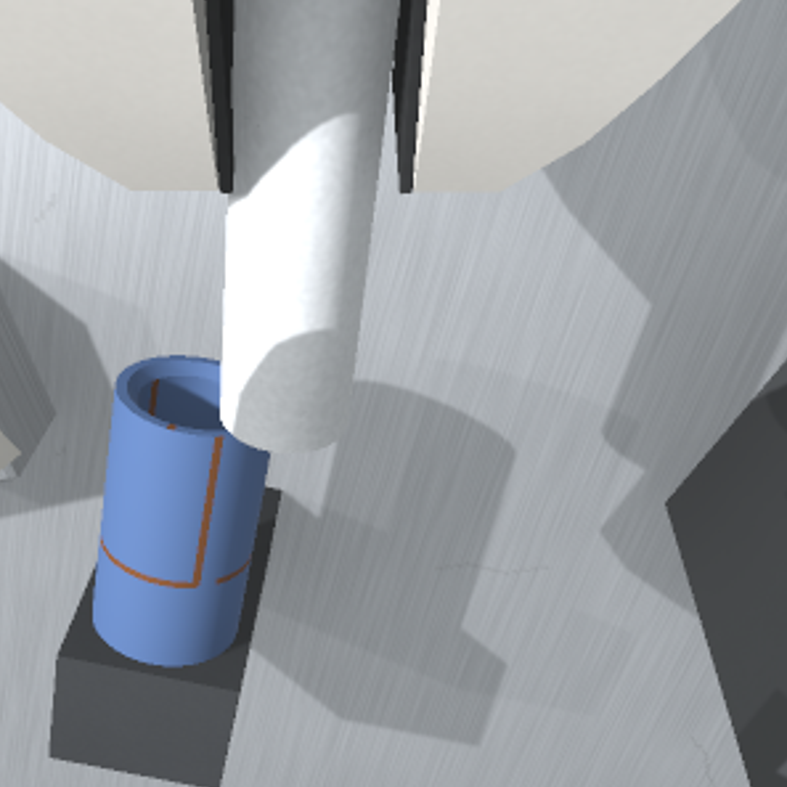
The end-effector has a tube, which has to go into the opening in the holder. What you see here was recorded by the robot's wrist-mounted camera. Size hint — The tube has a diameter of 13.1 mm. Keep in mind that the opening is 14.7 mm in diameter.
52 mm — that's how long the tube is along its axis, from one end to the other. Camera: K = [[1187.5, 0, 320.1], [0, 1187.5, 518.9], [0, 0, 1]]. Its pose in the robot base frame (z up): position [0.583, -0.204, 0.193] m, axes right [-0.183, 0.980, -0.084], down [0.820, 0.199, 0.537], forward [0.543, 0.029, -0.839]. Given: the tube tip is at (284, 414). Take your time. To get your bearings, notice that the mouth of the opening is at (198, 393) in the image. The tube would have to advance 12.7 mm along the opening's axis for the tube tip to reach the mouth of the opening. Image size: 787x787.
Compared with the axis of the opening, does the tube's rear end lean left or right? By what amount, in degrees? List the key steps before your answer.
Tip at (284, 414)
30 mm back along its center line: (307, 127)
If it were straight, that would be at (341, 117)
The difference has a component of 33.2 px left
At about 11.58 px/mm, that's 33.2 / 11.58 = 2.9 mm
Its rear end leans asin(2.9 / 30) = 6° that way, so its tip points right
So: left, 6°
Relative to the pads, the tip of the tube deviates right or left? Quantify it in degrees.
left, 5°
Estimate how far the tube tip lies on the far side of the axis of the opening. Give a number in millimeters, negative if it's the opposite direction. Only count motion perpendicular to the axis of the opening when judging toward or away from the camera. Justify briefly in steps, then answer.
Tip at (284, 414), opening at (198, 393)
Gap along the axis ≈ 12.7 mm
Pushed straight in, it lands at (265, 516)
Its miss has a component of 109.4 px toward the camera
Scale that way ≈ 4.39 px/mm
Offset = 109.4 / 4.39 = 24.9 mm
So: -24.9
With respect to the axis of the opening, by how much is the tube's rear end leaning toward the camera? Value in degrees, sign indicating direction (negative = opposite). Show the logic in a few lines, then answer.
If it were straight, the tube would be seen about 62° from end-on
It's seen about 54° from end-on
Its rear end leans 62 - 54 = 8° toward the camera, so its tip points away from the camera
So: 8
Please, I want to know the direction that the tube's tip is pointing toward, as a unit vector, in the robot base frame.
[0.99, 0.09, -0.13]
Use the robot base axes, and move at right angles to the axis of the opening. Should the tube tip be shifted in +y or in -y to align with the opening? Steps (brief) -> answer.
Move right ≈ -9.9 mm, along [0.00, 1.00, -0.07]
Move away from the camera ≈ 24.9 mm, along [0.00, -0.07, -1.00]
y: -9.9 × 1.0 + 24.9 × -0.07 = -11.6 mm
So: -y
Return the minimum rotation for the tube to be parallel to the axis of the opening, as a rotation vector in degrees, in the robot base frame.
[0, -7, -5]
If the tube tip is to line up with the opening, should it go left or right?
left
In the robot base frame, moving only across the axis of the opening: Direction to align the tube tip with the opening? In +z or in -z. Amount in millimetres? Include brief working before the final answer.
Move right ≈ -9.9 mm, along [0.00, 1.00, -0.07]
Move away from the camera ≈ 24.9 mm, along [0.00, -0.07, -1.00]
z: -9.9 × -0.07 + 24.9 × -1.0 = -24.2 mm
So: -z, 24.2 mm
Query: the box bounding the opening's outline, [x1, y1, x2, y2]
[138, 365, 256, 424]
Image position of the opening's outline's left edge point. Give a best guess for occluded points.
(139, 383)
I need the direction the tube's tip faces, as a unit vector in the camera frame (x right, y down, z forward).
[-0.08, 0.76, 0.65]
